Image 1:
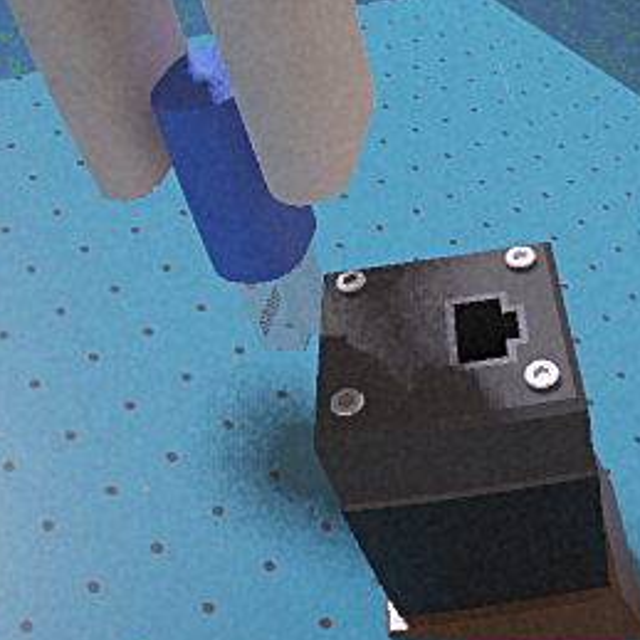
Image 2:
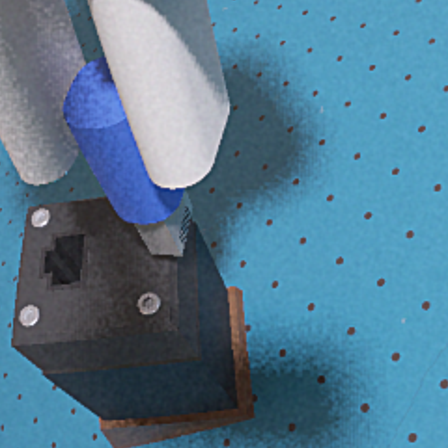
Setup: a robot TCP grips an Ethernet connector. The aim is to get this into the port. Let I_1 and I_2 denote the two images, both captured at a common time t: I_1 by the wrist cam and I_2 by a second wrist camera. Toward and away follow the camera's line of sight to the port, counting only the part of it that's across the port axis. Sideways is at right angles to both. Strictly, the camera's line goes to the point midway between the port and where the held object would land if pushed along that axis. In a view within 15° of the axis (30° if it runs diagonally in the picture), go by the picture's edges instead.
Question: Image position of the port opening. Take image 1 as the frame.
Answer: (479, 330)

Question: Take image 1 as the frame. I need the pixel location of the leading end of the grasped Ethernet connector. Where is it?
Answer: (295, 322)

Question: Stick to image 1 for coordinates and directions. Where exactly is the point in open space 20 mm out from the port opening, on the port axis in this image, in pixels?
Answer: (459, 227)

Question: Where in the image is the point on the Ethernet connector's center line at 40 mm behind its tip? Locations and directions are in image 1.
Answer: (212, 85)

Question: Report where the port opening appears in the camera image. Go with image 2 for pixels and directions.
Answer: (67, 259)

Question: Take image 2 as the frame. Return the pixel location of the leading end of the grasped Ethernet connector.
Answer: (172, 230)

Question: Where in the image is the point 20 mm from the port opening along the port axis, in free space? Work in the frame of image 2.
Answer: (29, 208)

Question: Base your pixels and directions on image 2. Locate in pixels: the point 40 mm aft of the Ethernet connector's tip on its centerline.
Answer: (108, 96)

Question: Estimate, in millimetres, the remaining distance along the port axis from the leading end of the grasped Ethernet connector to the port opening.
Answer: 7 mm

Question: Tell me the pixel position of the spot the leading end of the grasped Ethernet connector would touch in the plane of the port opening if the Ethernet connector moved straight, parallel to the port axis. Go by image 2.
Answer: (180, 246)

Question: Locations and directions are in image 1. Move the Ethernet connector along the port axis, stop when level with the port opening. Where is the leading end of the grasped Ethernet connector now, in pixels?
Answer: (307, 352)

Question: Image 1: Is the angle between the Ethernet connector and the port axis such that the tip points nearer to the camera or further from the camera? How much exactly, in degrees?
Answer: 0°

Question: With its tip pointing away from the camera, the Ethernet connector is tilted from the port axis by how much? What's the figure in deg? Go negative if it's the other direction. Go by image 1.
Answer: 0

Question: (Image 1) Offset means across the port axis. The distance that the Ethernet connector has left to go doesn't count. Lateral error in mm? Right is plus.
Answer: -26 mm

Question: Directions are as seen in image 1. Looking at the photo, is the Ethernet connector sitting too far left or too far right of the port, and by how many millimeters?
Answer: Too far left, 26 mm

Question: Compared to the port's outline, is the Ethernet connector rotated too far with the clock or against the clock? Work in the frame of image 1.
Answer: with

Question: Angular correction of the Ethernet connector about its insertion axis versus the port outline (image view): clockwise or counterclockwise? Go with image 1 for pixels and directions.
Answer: counterclockwise
